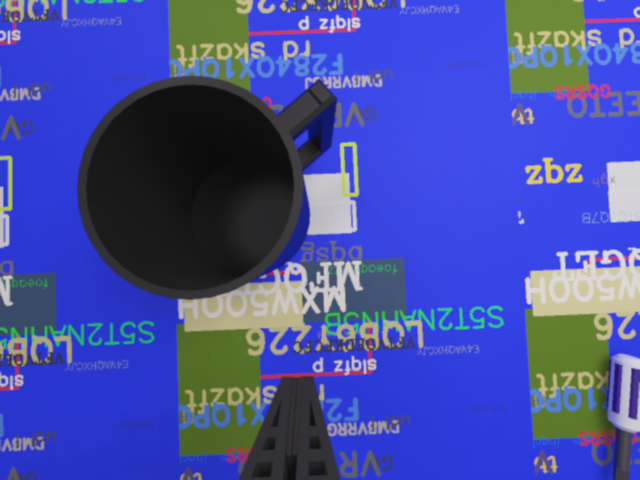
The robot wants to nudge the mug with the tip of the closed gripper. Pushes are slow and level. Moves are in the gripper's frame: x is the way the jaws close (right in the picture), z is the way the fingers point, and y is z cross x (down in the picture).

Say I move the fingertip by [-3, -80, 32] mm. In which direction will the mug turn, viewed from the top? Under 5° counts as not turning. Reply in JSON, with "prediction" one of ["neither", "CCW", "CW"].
{"prediction": "CCW"}

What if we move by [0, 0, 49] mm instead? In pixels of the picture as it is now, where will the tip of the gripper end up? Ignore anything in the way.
[303, 320]

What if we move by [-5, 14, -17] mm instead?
[283, 457]
